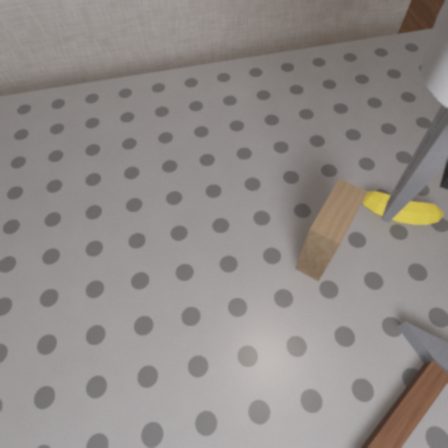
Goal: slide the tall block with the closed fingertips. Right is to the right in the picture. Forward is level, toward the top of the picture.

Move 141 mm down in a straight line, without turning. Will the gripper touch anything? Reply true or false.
false
